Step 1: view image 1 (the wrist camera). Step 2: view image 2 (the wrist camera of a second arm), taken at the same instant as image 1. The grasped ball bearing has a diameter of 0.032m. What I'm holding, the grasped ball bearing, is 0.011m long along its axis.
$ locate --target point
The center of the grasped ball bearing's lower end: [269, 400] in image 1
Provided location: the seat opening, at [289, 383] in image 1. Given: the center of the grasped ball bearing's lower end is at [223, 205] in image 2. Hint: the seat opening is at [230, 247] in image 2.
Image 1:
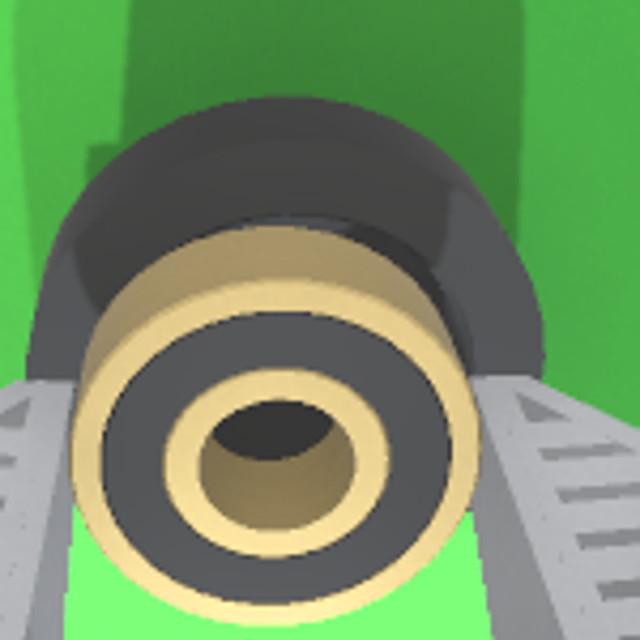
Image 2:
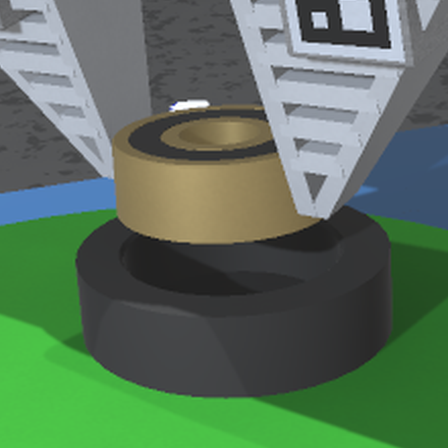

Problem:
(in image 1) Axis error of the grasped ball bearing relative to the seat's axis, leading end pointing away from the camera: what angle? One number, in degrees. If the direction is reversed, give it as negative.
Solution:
2

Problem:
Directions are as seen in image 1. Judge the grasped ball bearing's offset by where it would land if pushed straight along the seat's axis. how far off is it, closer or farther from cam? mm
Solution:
closer, 2 mm

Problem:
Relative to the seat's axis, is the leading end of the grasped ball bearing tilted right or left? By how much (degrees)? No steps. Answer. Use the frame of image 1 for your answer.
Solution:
1° right

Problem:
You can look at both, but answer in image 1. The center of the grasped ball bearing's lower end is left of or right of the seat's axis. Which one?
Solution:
left

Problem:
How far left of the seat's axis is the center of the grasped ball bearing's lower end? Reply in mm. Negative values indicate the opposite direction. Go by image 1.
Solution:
2
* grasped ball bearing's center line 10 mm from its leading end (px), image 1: [276, 459]
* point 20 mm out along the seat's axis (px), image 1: [309, 509]
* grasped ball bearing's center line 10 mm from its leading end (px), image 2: [219, 141]
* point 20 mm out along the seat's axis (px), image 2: [222, 120]
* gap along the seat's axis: 6 mm
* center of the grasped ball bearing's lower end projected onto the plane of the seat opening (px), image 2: [225, 240]
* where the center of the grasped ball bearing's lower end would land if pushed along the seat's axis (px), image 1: [265, 368]

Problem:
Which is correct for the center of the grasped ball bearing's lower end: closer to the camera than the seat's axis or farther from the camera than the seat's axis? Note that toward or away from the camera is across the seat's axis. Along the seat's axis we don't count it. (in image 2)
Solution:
farther

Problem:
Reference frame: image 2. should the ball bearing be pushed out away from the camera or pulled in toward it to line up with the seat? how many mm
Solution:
pulled in toward the camera, 3 mm
